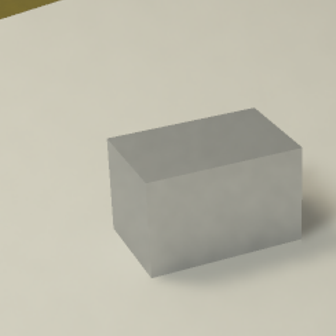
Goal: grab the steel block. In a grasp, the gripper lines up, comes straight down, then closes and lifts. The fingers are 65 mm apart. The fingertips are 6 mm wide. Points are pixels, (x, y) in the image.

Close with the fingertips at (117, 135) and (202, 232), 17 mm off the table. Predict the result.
It's held firmly, and lifts cleanly.
